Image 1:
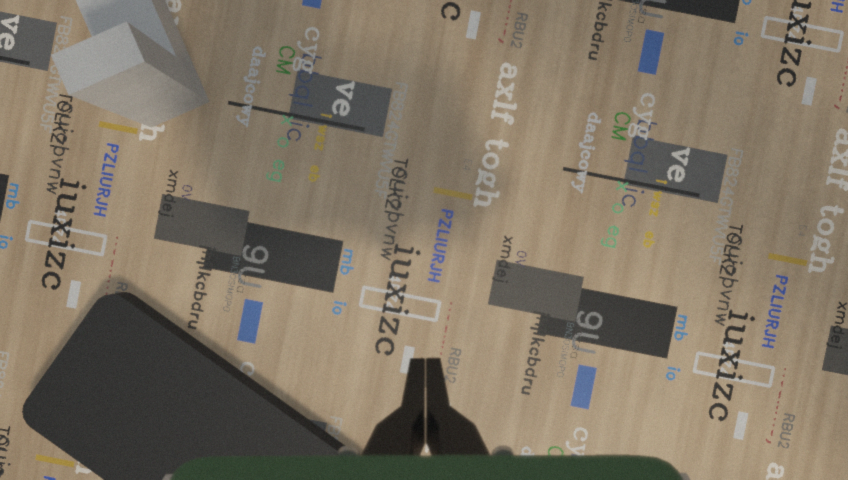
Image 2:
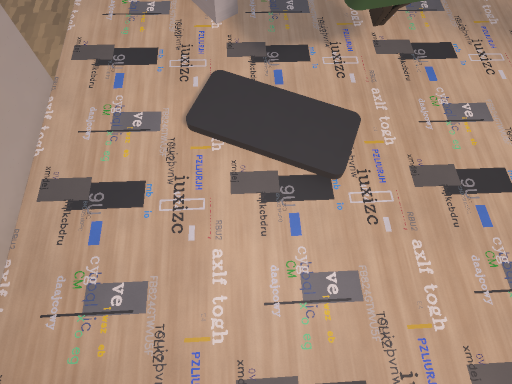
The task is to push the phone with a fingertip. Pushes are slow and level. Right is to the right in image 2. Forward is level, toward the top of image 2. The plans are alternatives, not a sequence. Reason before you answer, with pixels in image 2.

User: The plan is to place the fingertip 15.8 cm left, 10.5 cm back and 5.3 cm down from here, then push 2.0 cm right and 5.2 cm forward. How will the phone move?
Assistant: Center of mass: (273, 121)
Path: (186, 154) to (214, 105)
Looking along the push, its line passes 5.6 cm left of the center of mass.
Pushing on the left turns it clockwise.
Answer: It slides, and turns clockwise by about 20° (seen from above).

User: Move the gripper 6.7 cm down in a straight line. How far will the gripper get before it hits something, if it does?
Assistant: Path of the gripper's tip: (376, 17) to (353, 76)
Height above the table: 5.8 cm to -0.9 cm
After 5.5 cm, a finger hits the table at (359, 74).
Answer: About 5.5 cm

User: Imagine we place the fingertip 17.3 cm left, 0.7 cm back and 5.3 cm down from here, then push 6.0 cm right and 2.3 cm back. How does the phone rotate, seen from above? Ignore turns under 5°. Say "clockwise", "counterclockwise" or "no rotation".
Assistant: Center of mass: (273, 121)
Path: (181, 67) to (243, 86)
Looking along the push, its line passes 2.6 cm left of the center of mass.
Pushing on the left turns it clockwise.
Answer: clockwise

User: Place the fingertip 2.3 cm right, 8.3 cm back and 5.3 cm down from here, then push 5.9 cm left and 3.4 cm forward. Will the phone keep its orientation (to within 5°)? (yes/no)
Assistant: Center of mass: (273, 121)
Path: (396, 136) to (326, 104)
Looking along the push, its line passes 4.2 cm right of the center of mass.
Pushing on the right turns it counterclockwise.
Answer: no

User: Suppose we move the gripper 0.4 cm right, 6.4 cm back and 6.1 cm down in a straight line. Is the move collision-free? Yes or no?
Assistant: Path of the gripper's tip: (376, 17) to (368, 123)
Height above the table: 5.8 cm to -0.3 cm
After 8.1 cm, a finger hits the table at (371, 122).
Answer: No

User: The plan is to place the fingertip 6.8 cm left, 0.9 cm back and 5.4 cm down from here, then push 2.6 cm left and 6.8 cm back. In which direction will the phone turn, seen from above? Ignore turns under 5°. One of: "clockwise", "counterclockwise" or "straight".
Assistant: Center of mass: (273, 121)
Path: (289, 71) to (263, 128)
Looking along the push, its line passes 0.6 cm right of the center of mass.
Pushing on the right turns it counterclockwise.
Answer: counterclockwise
